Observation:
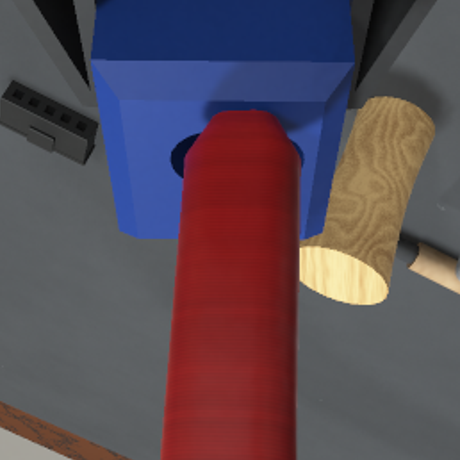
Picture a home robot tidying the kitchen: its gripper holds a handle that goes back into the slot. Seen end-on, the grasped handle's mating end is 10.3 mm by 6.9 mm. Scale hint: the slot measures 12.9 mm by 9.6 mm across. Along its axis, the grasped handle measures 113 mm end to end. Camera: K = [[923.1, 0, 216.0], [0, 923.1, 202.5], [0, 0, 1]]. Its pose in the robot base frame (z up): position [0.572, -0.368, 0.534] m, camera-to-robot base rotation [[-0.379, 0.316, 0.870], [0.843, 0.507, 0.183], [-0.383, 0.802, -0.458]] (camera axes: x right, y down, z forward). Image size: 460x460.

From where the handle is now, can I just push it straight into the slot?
No. Tilt the handle's rear end 3 deg right and 5 deg to the near side, pivoting on its leading end. Roll it 8 deg clockwise, as seen from its rear end. Move the handle 6.5 mm to the far side. Then push it straight in.
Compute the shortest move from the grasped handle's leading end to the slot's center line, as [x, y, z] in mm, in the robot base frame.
[6.0, 2.3, 0.5]
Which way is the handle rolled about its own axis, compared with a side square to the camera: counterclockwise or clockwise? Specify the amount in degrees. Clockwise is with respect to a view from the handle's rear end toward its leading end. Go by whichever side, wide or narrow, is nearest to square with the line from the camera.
Counterclockwise, 8 deg
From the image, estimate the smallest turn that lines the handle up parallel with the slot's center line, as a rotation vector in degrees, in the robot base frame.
[0, -6, 2]
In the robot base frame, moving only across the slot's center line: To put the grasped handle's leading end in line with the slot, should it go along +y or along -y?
+y
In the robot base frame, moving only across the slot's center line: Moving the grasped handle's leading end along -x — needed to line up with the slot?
No
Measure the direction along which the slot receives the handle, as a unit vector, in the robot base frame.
[0.20, -0.32, -0.93]
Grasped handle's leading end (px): [244, 123]
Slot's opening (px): [237, 160]
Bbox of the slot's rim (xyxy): [170, 130, 303, 188]
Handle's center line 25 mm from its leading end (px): [231, 395]
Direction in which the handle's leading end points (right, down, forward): [0.06, -0.89, 0.46]
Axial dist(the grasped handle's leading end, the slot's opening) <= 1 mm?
Yes
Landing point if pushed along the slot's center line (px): [244, 119]
